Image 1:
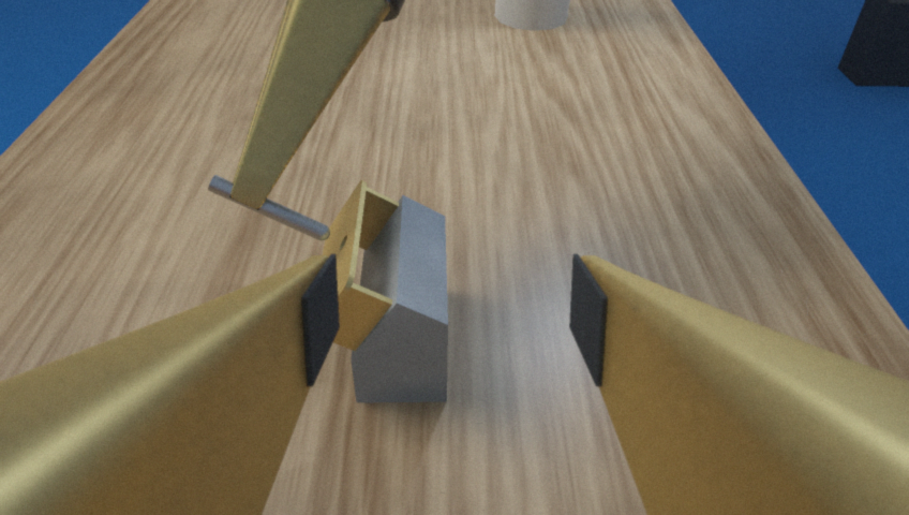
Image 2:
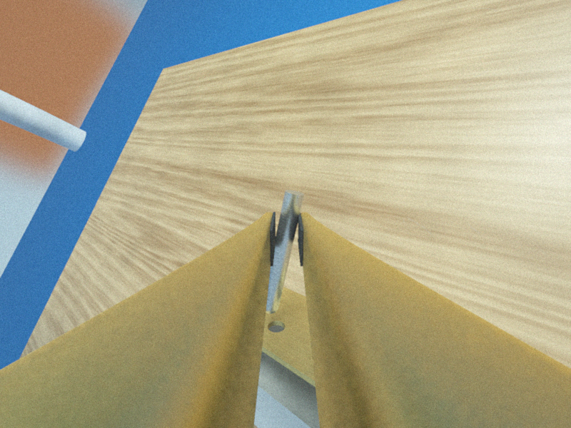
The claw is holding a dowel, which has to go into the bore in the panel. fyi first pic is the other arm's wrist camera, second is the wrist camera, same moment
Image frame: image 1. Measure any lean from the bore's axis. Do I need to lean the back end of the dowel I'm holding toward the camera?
Yes.
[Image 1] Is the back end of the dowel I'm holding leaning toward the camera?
No.
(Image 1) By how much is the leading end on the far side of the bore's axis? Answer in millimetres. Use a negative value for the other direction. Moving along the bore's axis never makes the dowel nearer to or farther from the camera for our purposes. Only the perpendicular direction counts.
-3.2
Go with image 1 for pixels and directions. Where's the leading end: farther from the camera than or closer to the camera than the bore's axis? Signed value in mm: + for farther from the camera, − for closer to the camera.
-3.2
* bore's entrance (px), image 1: (343,242)
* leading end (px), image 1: (329,235)
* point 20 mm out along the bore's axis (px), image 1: (303,225)
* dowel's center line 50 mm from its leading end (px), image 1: (225,188)
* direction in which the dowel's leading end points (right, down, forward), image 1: [0.89, 0.41, 0.17]
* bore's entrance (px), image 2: (276,326)
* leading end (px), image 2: (268,311)
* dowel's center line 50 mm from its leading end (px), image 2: (291,207)
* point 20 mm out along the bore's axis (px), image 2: (275,287)
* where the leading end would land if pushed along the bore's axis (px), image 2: (269,326)
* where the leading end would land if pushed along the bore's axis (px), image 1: (345,242)
